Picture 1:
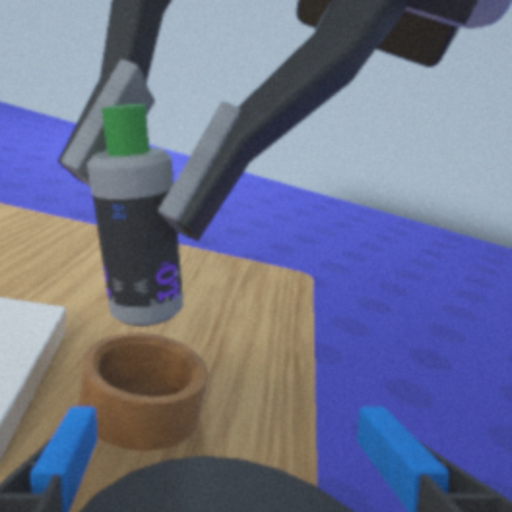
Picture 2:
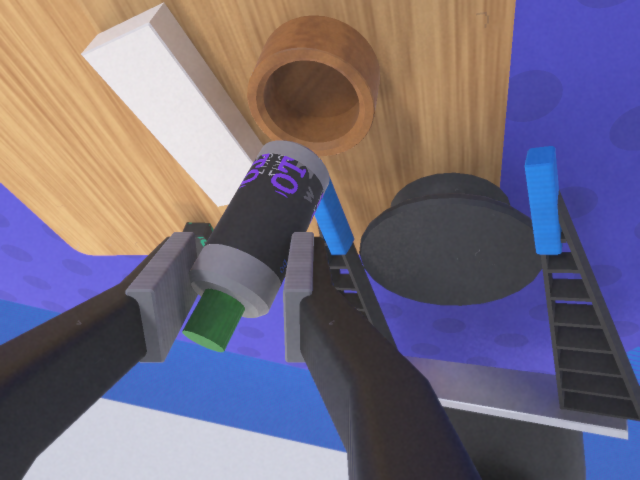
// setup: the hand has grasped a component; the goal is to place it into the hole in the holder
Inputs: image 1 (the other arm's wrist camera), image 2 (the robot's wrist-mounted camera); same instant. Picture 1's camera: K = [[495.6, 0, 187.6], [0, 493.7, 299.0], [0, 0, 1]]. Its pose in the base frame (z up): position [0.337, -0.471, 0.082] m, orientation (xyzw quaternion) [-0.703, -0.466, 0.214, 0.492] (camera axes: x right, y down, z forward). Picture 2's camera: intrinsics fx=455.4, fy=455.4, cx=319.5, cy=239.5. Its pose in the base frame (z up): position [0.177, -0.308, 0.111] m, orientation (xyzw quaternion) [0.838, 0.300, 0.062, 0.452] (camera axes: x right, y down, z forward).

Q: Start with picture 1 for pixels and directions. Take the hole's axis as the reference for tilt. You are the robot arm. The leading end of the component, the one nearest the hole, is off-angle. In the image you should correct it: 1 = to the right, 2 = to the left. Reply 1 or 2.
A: 2
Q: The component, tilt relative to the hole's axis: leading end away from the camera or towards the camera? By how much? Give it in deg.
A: 0°
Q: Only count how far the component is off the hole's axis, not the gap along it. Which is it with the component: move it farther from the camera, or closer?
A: Move it farther from the camera, 3.7 mm.
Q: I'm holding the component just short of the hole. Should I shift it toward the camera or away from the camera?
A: I should shift it away from the camera.
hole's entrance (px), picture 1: [146, 363]
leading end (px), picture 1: [147, 311]
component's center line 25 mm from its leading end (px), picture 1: [138, 236]
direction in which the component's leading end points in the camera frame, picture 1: [0.07, 0.90, 0.43]
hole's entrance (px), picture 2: [309, 108]
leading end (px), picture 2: [297, 163]
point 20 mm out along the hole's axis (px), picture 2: [298, 149]
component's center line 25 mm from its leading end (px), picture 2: [263, 226]
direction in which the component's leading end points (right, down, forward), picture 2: [0.36, -0.81, 0.47]
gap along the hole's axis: 21.8 mm
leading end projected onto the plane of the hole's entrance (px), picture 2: [309, 118]
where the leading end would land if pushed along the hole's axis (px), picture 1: [139, 368]
